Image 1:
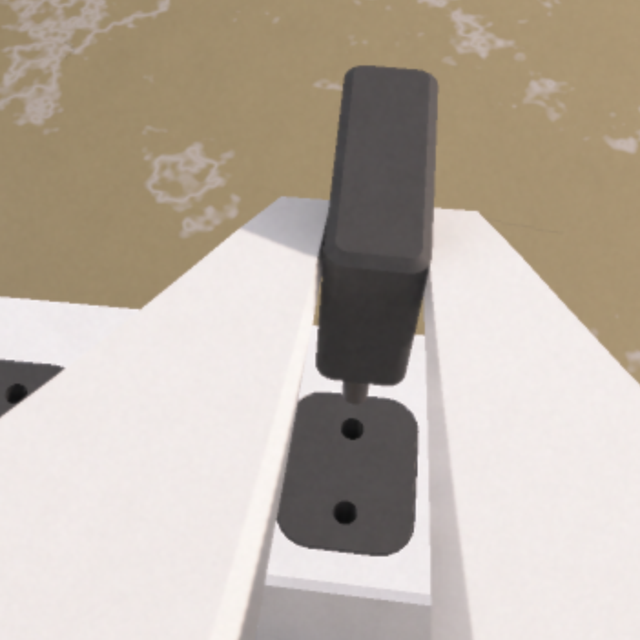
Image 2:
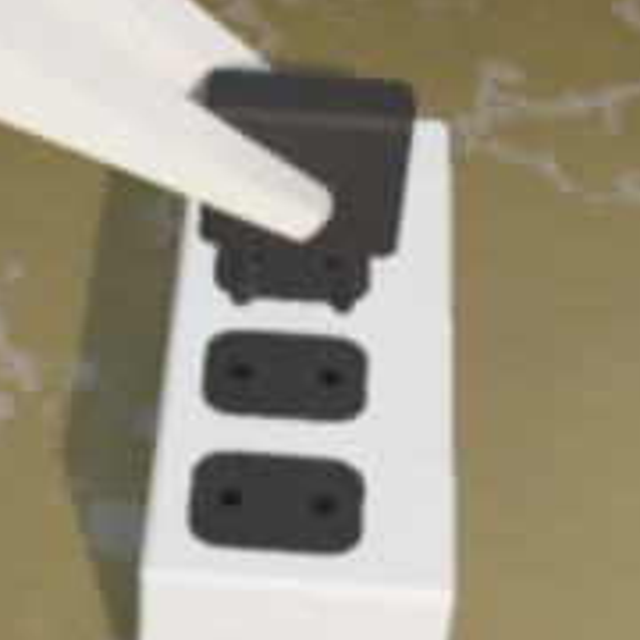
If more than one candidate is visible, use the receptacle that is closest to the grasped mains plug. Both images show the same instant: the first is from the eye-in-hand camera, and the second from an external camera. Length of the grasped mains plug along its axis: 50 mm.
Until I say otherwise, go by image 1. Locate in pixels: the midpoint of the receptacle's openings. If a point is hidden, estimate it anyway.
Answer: (348, 469)
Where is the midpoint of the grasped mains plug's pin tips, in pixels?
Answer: (358, 345)
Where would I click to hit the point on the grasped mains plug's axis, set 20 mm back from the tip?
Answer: (368, 279)
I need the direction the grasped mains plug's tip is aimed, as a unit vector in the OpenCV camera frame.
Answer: [0.01, 0.62, 0.79]
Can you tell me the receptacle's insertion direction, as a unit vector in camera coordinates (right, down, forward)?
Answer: [0.05, 0.61, 0.79]
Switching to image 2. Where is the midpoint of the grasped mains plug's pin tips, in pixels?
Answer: (291, 305)
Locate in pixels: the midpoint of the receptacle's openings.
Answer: (276, 501)
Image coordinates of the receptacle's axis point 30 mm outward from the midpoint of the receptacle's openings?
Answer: (285, 392)
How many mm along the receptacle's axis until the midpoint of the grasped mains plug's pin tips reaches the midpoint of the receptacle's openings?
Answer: 52 mm
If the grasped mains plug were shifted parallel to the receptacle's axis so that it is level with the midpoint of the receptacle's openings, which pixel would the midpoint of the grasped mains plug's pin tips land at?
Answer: (276, 502)
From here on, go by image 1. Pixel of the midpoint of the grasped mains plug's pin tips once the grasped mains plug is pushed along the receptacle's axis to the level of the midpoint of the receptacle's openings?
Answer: (350, 469)
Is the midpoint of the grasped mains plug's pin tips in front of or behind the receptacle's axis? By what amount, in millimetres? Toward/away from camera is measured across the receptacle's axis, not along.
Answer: 0 mm
